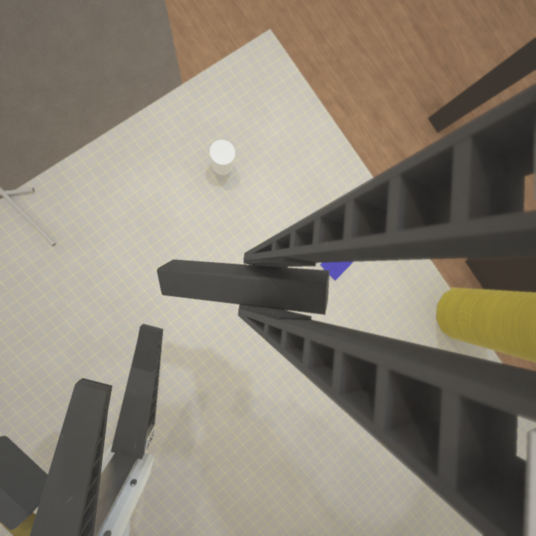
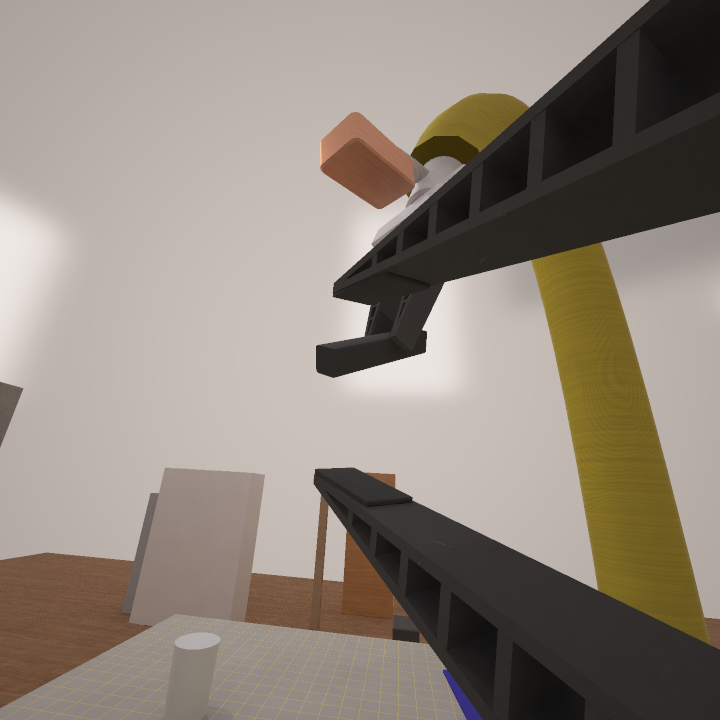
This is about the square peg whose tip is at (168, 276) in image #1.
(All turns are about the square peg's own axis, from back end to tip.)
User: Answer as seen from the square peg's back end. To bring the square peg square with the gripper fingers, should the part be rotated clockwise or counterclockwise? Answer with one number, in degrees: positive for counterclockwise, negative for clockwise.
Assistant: -27

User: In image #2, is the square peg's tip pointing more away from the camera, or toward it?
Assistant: Toward

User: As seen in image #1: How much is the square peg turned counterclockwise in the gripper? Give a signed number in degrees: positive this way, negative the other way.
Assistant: 27

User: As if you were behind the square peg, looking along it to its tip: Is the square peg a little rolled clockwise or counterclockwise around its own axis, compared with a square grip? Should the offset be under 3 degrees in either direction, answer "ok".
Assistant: Counterclockwise

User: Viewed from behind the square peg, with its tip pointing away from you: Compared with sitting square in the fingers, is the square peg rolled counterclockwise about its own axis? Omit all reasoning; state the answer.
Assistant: Yes
